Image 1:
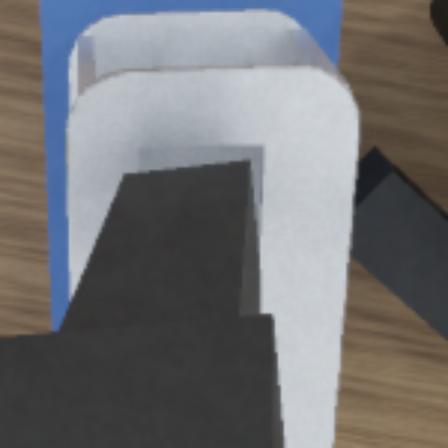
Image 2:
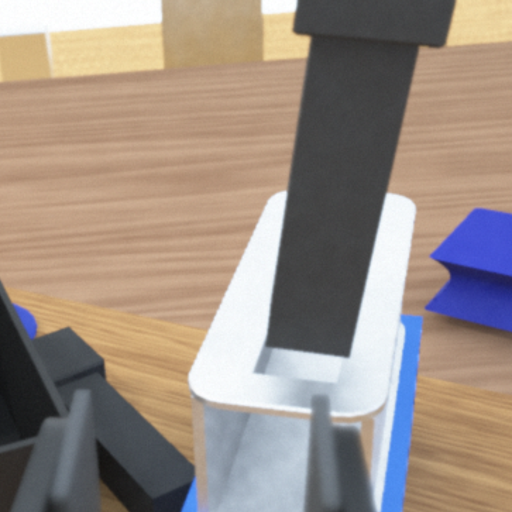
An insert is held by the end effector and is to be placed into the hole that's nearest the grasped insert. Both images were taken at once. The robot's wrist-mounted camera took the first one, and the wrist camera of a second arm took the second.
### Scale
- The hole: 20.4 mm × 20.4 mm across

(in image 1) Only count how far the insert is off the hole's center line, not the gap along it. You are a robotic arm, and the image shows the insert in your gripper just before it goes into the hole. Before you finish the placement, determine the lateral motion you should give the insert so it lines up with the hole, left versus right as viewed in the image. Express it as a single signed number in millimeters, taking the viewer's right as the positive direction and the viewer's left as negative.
+1.9 mm

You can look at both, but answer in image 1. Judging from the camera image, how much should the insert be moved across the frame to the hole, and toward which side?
1.9 mm toward the right

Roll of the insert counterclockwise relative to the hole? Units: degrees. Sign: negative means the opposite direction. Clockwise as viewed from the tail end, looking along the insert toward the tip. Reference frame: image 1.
7

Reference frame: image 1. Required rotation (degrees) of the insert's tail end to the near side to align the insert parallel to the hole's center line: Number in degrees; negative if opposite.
-4

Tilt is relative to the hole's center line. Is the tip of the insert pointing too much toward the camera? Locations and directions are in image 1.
No
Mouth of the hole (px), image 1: (200, 206)
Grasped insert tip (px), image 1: (193, 227)
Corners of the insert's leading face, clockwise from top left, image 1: (123, 173), (250, 159), (261, 280), (139, 291)
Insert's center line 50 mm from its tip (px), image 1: (169, 349)
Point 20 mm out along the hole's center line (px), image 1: (211, 249)
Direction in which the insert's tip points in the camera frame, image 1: [0.18, -0.42, 0.89]
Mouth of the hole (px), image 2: (300, 355)
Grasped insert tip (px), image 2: (308, 328)
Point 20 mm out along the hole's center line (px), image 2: (301, 285)
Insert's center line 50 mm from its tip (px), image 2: (343, 139)
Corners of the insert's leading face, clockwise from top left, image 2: (270, 300), (349, 310), (349, 358), (264, 346)
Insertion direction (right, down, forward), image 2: [0.09, 0.85, 0.53]
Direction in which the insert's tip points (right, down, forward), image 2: [-0.03, 0.80, 0.60]
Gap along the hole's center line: 7.5 mm
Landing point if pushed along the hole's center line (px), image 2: (307, 353)
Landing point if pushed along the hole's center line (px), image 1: (189, 211)

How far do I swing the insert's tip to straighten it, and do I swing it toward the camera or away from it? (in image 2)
4°, toward the camera
